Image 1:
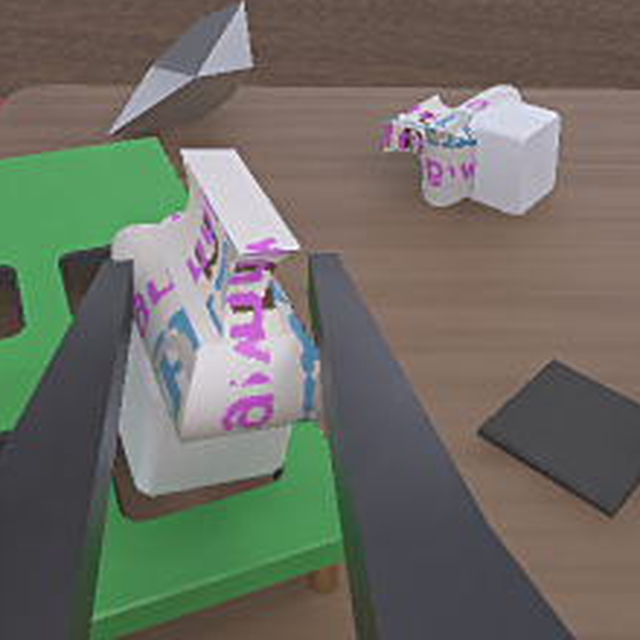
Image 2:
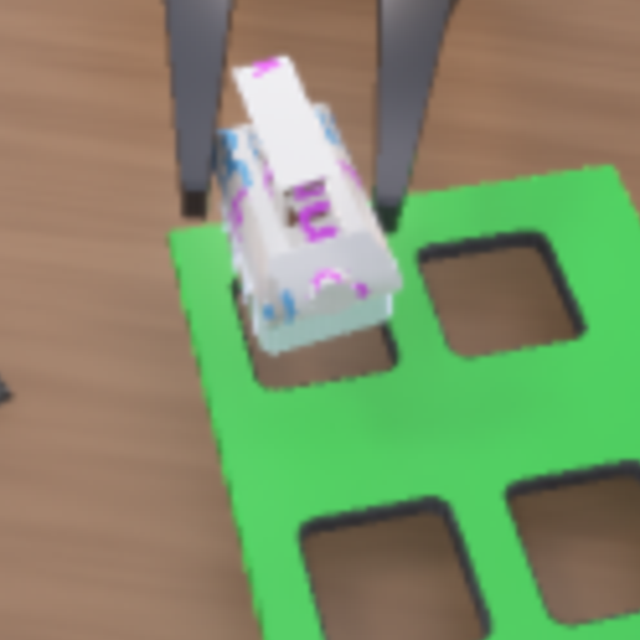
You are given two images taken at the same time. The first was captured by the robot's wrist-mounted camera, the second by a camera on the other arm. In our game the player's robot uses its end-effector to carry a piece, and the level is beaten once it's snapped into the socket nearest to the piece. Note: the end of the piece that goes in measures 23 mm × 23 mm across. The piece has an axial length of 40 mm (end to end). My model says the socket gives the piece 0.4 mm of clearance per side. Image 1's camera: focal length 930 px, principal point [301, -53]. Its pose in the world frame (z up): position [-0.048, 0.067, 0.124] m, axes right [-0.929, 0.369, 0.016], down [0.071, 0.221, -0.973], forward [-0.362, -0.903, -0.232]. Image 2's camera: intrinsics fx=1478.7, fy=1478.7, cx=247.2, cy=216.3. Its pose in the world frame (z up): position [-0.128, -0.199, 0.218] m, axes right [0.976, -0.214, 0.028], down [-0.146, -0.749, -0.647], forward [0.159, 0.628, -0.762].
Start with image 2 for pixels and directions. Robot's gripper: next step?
Tilt the piece's upper end 9.8° to the right, pivoting on its tip. Move the piece 0.9 mm to the right and 2.8 mm toward the viewer. Then guide it straight in.

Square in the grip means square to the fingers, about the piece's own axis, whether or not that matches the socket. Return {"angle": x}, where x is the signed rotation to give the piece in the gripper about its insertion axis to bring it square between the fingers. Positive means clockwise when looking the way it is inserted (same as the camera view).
{"angle": 18.6}

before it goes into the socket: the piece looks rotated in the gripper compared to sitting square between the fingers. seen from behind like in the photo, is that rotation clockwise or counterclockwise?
counterclockwise
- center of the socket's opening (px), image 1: [187, 441]
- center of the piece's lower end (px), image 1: [192, 427]
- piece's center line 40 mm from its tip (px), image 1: [235, 198]
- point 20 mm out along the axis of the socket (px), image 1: [186, 331]
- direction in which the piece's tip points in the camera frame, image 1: [-0.19, 0.95, 0.24]
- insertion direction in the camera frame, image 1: [-0.02, 0.97, 0.23]
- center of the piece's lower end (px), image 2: [311, 289]
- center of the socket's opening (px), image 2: [314, 321]
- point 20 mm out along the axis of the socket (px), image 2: [321, 247]
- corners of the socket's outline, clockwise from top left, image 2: [231, 278], [362, 257], [399, 366], [261, 389]
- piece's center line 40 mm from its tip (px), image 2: [283, 121]
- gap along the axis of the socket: 5.0 mm
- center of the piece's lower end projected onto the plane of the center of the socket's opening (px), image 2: [310, 307]
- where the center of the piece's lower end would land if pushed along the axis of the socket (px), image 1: [192, 455]
